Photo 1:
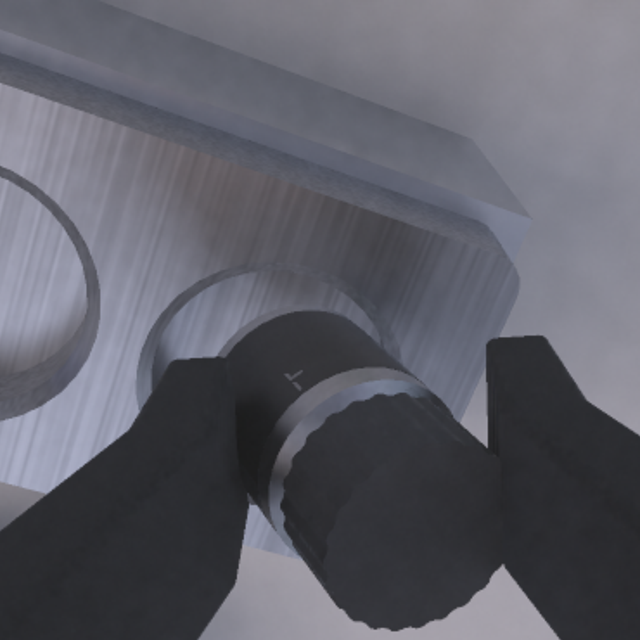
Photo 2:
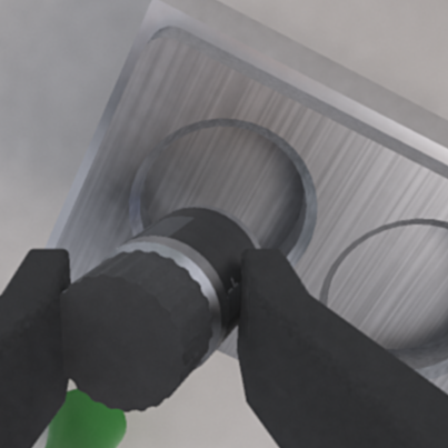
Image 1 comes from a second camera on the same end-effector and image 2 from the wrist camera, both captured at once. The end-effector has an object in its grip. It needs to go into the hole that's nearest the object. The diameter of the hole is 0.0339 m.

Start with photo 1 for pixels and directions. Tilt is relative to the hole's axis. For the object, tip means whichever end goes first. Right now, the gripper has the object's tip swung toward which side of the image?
Left
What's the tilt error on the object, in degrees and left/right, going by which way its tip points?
18.6° left
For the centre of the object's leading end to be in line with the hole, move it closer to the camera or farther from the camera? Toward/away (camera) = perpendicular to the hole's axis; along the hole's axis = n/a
farther
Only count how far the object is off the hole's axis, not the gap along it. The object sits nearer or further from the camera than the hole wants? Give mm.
Nearer, 6 mm.
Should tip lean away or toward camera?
away
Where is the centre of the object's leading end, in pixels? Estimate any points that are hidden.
(286, 386)
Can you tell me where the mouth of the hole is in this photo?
(272, 390)
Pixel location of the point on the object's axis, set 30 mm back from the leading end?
(385, 496)
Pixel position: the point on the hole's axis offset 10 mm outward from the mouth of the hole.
(274, 421)
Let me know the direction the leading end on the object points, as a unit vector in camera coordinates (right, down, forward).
[-0.42, -0.46, 0.79]
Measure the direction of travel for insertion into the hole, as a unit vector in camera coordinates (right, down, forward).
[-0.10, -0.48, 0.87]
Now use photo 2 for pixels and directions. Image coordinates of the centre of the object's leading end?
(208, 262)
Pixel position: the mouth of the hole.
(222, 212)
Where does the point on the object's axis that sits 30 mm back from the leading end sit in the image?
(141, 321)
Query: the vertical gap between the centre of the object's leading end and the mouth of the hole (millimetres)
12 mm
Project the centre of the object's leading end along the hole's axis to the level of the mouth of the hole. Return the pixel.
(210, 239)
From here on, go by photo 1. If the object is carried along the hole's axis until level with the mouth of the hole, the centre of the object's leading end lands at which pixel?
(282, 350)
